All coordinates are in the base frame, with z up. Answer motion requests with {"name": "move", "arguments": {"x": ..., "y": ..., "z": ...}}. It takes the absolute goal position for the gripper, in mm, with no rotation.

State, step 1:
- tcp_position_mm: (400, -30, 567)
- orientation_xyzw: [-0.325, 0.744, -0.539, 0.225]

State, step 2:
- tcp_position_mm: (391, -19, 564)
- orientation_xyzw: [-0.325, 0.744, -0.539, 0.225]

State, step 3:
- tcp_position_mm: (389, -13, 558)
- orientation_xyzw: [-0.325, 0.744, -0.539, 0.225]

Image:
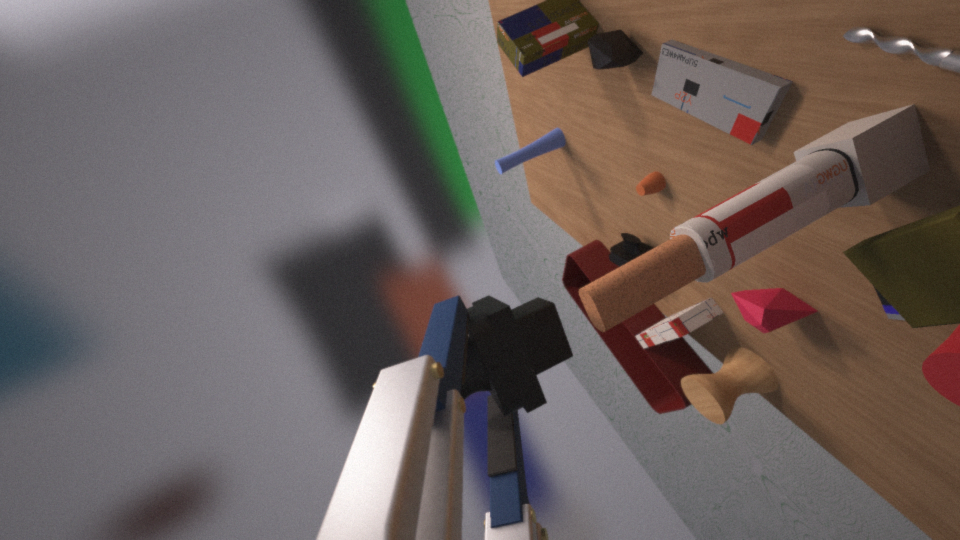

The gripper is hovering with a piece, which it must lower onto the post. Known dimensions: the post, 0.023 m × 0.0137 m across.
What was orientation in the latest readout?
[-0.325, 0.744, -0.539, 0.225]

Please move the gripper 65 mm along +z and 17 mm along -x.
{"name": "move", "arguments": {"x": 372, "y": -13, "z": 623}}

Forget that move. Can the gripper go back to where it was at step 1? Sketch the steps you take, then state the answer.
Now at (389, -13, 558)
Move by (11, -17, 9)
x: 389 + 11 = 400
y: -13 - 17 = -30
z: 558 + 9 = 567
Final answer: {"name": "move", "arguments": {"x": 400, "y": -30, "z": 567}}
